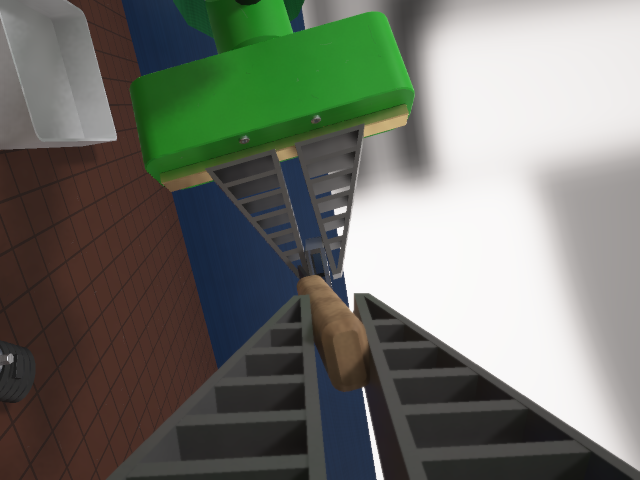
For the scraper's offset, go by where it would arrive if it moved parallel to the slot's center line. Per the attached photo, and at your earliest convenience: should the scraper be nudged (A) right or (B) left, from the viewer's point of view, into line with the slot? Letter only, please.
A
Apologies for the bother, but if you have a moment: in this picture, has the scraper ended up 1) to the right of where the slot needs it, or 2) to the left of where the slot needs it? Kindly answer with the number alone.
2
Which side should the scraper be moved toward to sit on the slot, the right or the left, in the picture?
right
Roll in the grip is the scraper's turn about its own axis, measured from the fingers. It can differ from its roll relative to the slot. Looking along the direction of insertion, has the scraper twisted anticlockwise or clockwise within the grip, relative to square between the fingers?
anticlockwise
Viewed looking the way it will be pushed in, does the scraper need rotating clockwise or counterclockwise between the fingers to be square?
clockwise
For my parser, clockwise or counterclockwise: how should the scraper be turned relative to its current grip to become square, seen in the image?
clockwise
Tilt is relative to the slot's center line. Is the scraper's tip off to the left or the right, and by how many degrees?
The left, 6°
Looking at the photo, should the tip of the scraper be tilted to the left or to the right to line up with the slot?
To the right.
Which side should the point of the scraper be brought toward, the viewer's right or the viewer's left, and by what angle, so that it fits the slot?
The viewer's right, 6°
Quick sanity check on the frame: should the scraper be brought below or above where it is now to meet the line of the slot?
Above
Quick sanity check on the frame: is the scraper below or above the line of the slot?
Below
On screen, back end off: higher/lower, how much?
Higher, 6°
